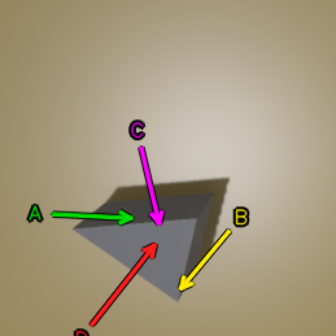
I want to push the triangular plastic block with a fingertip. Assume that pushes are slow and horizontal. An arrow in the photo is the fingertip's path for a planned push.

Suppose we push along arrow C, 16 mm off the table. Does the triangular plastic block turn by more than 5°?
No.
